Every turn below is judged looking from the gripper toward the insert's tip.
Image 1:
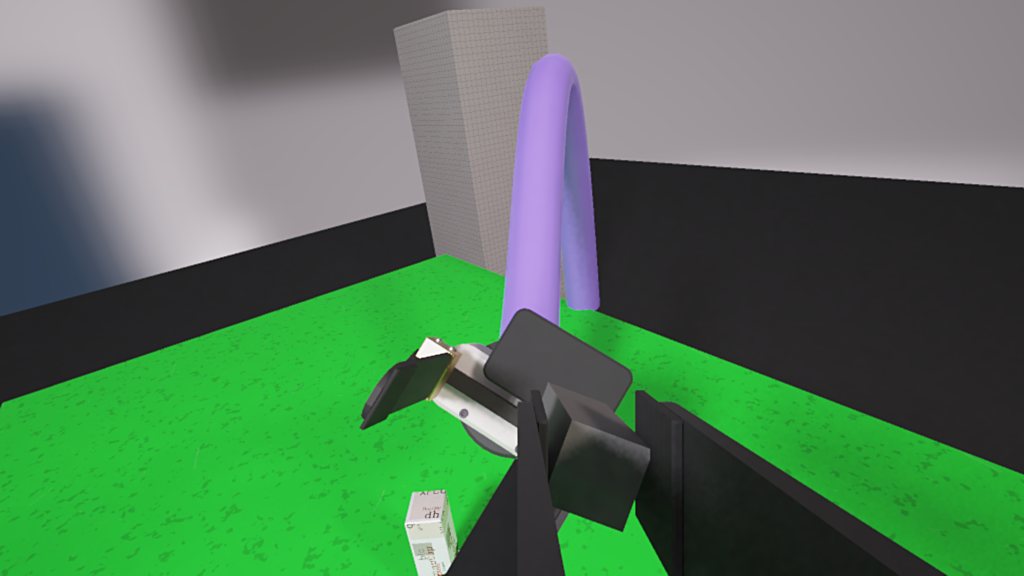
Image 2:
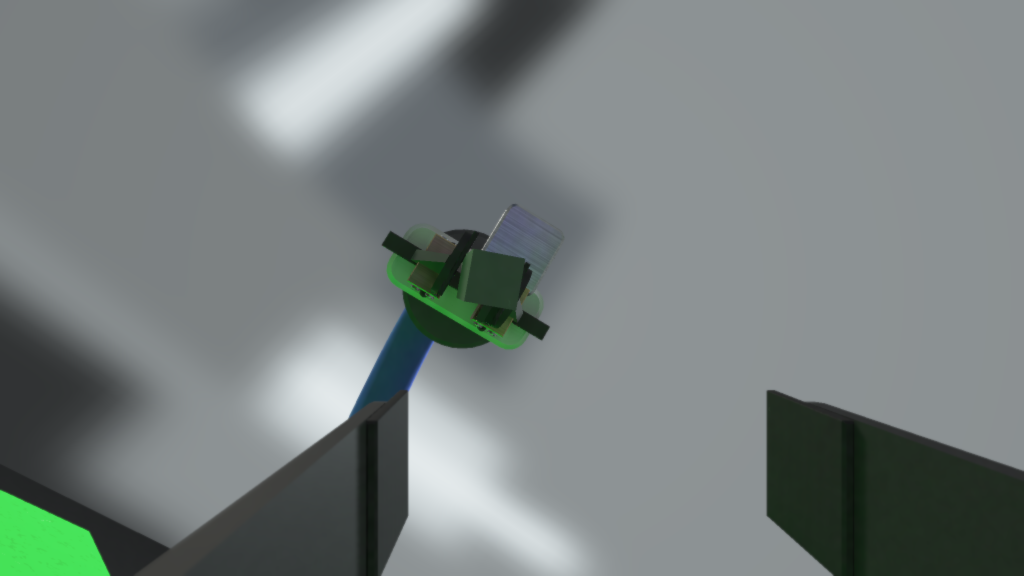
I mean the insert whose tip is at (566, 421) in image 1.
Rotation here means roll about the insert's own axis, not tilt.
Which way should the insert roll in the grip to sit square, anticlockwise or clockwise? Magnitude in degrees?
21° anticlockwise
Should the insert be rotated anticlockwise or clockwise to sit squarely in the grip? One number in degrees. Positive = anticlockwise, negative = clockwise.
21
